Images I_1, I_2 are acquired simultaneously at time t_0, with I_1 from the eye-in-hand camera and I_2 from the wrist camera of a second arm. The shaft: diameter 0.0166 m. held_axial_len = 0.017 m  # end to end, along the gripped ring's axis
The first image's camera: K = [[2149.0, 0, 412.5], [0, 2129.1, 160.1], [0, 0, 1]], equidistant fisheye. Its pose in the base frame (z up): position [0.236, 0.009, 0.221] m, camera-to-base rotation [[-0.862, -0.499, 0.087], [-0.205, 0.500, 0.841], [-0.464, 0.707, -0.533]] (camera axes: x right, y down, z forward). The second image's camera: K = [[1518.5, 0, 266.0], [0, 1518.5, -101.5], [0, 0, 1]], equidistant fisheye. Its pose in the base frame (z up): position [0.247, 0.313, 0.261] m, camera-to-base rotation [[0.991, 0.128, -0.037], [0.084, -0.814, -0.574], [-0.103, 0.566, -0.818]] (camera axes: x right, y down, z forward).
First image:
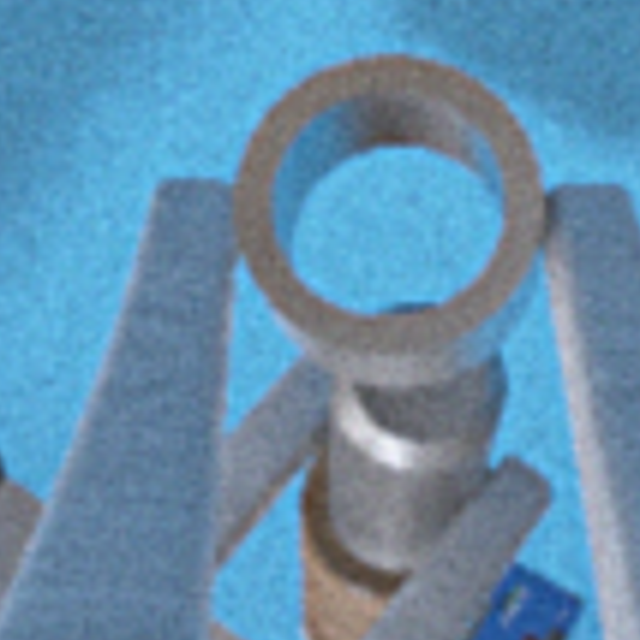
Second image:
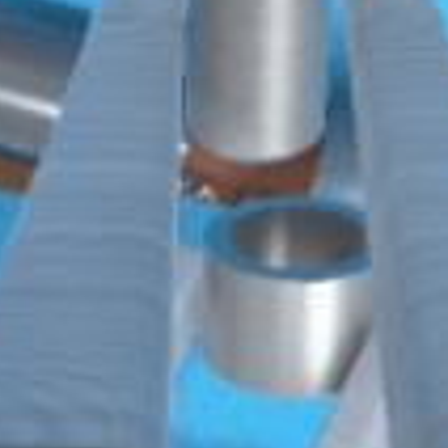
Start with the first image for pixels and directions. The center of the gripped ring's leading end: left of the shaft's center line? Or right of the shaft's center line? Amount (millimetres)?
Left, 3.4 mm
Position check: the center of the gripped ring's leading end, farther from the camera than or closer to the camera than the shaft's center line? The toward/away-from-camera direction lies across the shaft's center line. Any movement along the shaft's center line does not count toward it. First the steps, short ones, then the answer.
The first image: leading end at (399, 248), shaft at (420, 378)
The second image: leading end at (297, 236), shaft at (255, 134)
Let g be the gap along the axis, d the offset away from the first image's camera, and s the offset to the right in the first image
s ≈ -3.4 mm
In the first image it looks 10.8 mm out along the axis: 0.29 g + 0.96 d + 0.03 s = 10.8
In the second image it looks 13.0 mm out along the axis: 0.85 g - 0.48 d - 0.24 s = 13.0
Solving: g = 17.7 mm, d = 6.0 mm
=> Farther
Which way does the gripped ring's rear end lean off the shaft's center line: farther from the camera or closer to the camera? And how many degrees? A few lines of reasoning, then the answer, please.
Leading end at (399, 248)
10 mm back along its center line: (392, 222)
If it were straight, that would be at (404, 206)
The difference has a component of 16.6 px closer to the camera
At about 11.36 px/mm, that's 16.6 / 11.36 = 1.5 mm
Its rear end leans asin(1.5 / 10) = 9° that way, so its leading end points farther from the camera
=> Closer, 9 deg
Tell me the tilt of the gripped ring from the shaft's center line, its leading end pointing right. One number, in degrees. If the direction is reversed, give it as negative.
4
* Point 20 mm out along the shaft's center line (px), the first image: (432, 310)
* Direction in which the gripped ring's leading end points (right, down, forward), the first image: [0.05, 0.26, 0.97]
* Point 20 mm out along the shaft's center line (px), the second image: (251, 266)
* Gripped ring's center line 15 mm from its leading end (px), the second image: (292, 336)
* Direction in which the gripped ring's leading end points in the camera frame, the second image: [0.03, -0.97, -0.24]
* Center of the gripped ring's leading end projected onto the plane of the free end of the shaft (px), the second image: (302, 119)
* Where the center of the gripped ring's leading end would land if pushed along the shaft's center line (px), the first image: (392, 314)
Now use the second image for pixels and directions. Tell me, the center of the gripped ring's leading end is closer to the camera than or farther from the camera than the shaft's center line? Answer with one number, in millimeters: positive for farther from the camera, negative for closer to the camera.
3.9
